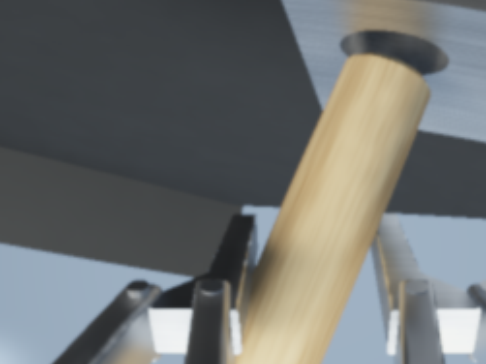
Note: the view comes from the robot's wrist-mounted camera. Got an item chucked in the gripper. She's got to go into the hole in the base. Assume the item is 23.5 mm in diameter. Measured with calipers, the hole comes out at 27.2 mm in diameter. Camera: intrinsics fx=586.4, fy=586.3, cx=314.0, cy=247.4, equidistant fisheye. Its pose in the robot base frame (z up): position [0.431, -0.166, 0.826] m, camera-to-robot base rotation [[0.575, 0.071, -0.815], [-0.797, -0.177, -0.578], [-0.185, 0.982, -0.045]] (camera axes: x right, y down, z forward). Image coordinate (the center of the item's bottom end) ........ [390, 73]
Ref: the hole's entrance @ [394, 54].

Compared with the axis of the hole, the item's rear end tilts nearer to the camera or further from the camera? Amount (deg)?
4° nearer
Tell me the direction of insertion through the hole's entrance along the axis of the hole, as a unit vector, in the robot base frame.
[0.00, 0.00, -1.00]
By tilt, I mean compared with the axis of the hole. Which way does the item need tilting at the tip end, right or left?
Left
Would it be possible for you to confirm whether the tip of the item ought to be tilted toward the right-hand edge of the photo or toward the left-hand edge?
It ought to be tilted toward the left-hand edge.
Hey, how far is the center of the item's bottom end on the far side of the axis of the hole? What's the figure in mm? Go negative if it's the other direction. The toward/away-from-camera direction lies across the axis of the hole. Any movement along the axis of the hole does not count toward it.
7.8
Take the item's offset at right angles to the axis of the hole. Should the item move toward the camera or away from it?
toward
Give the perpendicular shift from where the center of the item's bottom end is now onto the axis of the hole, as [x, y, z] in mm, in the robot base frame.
[6.1, 4.9, 0.0]
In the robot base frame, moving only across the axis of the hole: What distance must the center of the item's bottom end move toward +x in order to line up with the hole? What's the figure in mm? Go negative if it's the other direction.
6.1
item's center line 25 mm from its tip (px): [354, 159]
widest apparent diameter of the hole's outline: 111 px
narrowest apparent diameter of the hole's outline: 42 px
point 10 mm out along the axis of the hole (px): [388, 91]
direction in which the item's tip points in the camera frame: [0.39, -0.92, 0.09]
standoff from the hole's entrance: 2.3 mm
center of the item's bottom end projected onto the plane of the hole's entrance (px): [391, 65]
